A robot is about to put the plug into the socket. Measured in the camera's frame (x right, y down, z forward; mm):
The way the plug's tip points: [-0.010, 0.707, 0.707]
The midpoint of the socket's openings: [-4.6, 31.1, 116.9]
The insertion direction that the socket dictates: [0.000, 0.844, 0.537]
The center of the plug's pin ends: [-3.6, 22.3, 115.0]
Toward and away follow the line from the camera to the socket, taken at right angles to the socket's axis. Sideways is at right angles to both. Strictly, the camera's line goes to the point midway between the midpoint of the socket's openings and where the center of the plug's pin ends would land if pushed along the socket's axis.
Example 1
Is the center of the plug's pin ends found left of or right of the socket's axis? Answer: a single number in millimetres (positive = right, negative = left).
1.2
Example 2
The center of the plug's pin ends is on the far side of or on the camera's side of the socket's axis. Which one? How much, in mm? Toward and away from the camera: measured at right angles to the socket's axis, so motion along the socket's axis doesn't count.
Far side, 3.2 mm
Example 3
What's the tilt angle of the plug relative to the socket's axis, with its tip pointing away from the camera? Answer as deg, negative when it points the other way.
13
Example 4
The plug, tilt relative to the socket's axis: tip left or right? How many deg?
0°
